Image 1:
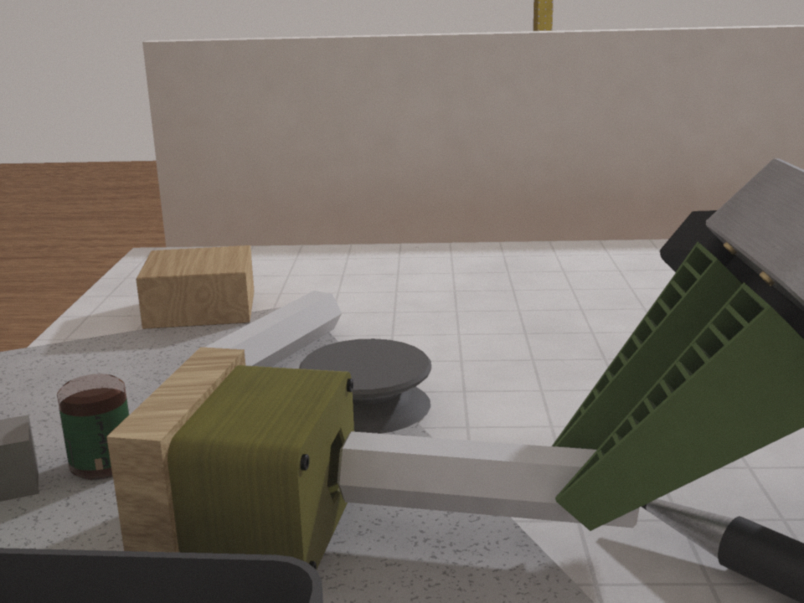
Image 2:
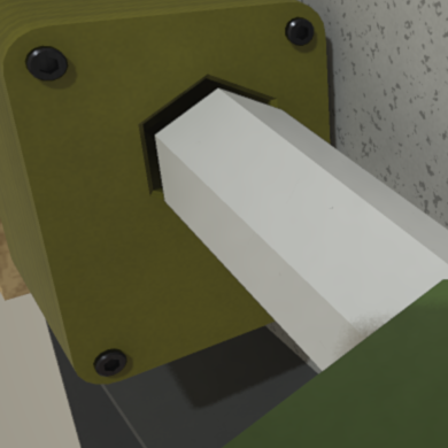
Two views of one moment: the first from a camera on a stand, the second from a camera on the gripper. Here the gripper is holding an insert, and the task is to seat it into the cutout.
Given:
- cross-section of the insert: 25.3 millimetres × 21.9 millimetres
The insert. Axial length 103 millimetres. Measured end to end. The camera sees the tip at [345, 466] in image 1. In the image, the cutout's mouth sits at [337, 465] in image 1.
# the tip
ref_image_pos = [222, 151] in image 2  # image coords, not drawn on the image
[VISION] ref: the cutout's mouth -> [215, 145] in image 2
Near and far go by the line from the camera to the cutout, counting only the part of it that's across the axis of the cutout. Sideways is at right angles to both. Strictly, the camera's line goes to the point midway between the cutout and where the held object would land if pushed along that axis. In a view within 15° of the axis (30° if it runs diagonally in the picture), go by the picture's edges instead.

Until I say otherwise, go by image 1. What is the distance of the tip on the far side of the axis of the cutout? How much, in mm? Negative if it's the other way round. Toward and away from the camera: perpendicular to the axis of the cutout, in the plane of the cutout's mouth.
0.0
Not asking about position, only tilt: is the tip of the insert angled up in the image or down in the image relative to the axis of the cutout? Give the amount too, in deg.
0°
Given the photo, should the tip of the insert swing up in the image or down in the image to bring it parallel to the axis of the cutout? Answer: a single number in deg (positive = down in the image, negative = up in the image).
0
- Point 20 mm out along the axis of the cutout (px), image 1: [391, 470]
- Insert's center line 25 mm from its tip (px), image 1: [412, 472]
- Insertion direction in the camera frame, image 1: [-0.98, -0.05, 0.19]
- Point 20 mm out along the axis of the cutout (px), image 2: [265, 189]
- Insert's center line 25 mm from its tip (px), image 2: [287, 208]
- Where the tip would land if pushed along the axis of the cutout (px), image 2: [215, 145]
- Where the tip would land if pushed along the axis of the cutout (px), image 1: [337, 465]
